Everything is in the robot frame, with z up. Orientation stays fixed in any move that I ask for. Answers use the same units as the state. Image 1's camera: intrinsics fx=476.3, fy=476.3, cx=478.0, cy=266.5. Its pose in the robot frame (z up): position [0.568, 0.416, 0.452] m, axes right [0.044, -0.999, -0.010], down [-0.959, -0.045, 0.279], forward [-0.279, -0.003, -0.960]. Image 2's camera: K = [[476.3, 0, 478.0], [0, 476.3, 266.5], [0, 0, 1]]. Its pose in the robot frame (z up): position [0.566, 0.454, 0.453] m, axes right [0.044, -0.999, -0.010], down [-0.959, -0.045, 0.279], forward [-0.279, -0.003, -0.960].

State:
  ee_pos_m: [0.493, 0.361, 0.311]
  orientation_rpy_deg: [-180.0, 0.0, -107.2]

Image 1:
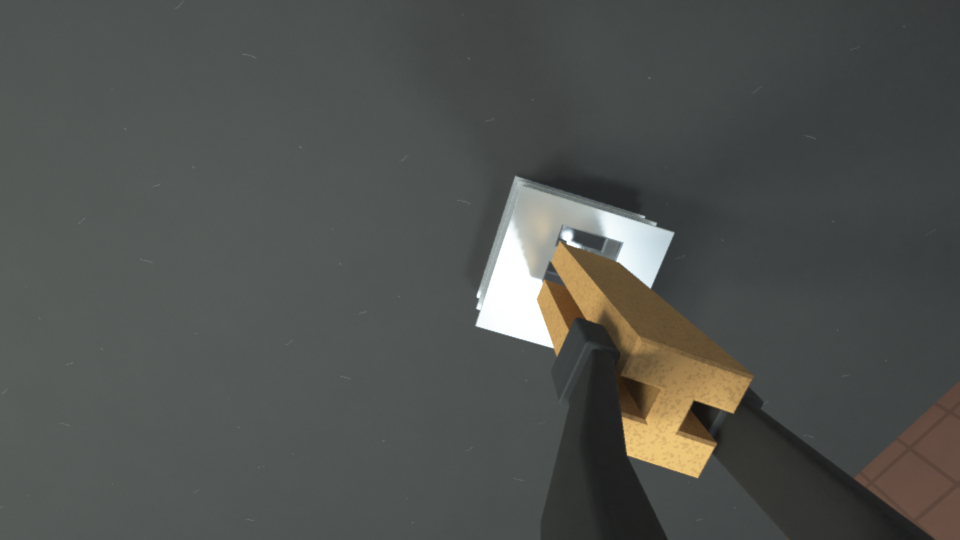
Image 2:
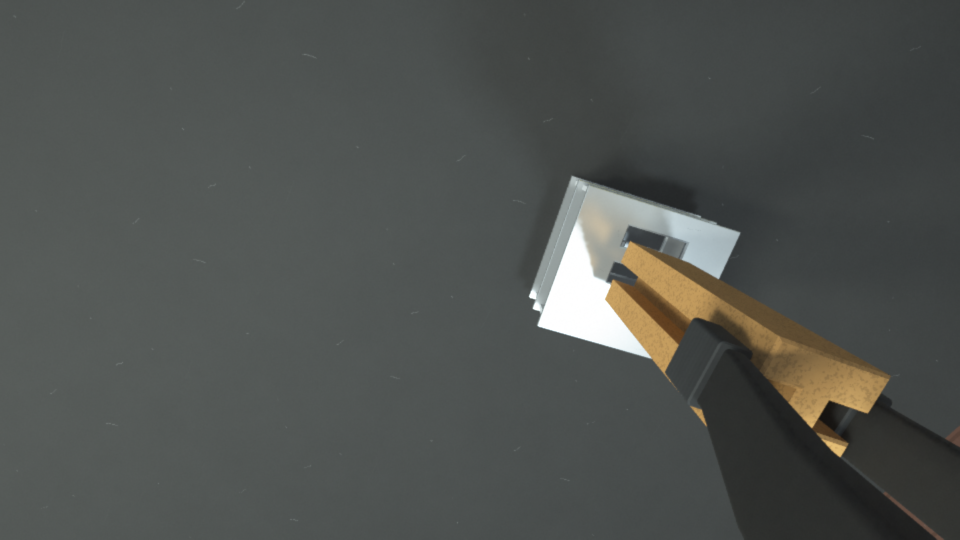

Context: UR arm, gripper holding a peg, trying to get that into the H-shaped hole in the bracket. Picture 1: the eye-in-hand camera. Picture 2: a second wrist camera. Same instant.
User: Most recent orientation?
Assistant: [-180.0, 0.0, -107.2]
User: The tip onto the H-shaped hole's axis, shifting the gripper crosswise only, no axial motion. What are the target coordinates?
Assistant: [0.498, 0.355, 0.311]
